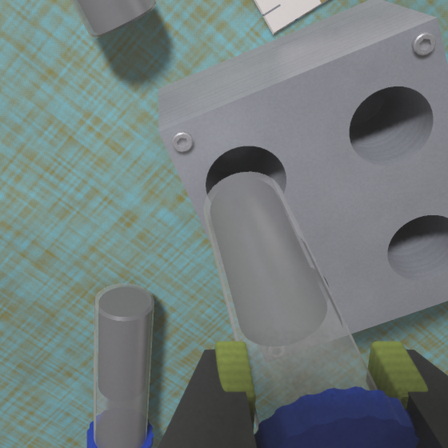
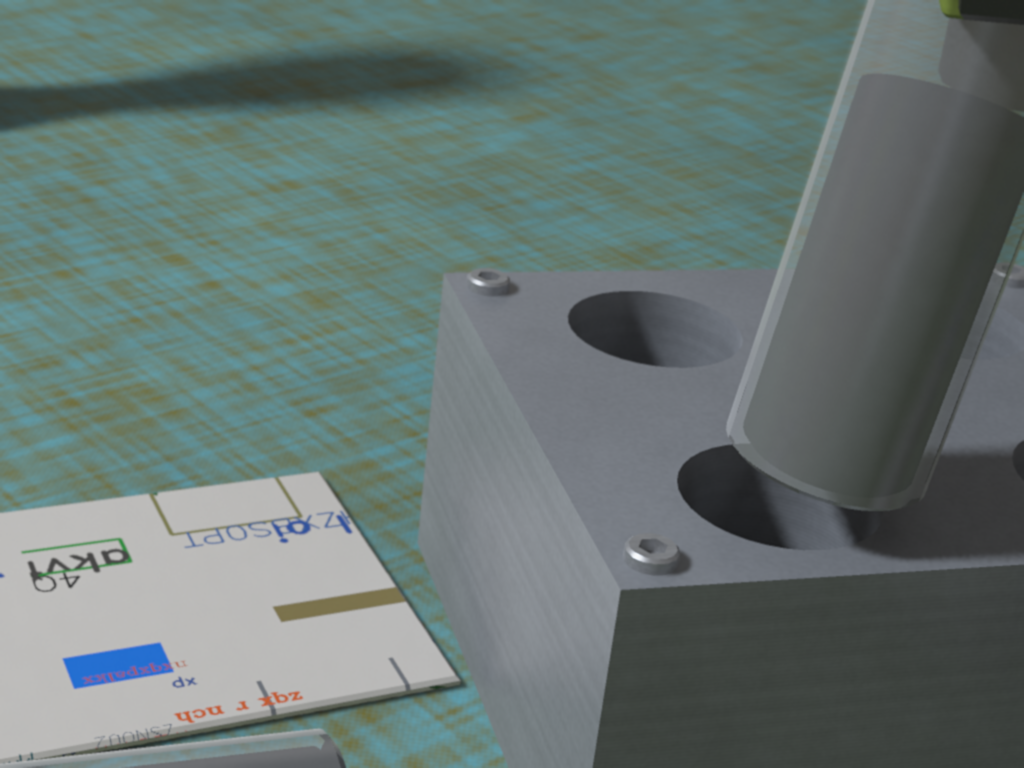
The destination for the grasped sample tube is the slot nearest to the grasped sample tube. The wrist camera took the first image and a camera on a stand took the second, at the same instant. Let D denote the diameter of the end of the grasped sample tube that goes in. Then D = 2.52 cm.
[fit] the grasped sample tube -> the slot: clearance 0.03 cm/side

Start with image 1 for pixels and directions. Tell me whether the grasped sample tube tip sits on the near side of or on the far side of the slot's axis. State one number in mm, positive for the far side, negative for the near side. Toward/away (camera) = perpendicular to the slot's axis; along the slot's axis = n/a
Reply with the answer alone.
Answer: 3.6

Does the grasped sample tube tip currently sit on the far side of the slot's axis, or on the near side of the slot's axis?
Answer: far side

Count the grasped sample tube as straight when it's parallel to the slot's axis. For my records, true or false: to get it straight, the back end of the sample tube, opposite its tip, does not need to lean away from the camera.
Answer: True

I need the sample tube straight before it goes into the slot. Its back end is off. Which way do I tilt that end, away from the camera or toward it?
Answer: Toward the camera.

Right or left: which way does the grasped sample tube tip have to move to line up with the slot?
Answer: right

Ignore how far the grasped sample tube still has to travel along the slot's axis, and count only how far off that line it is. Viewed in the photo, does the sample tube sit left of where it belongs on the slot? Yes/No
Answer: Yes
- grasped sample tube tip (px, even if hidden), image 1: [243, 204]
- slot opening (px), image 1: [246, 183]
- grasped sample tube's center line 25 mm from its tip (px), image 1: [262, 257]
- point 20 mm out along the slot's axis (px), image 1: [256, 213]
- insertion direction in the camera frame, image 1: [-0.03, -0.39, 0.92]
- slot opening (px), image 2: [779, 494]
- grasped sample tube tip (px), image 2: [823, 463]
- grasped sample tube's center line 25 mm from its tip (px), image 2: [890, 276]
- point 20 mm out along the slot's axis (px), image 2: [808, 350]
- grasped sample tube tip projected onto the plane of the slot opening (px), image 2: [814, 505]
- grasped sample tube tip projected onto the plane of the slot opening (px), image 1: [240, 195]
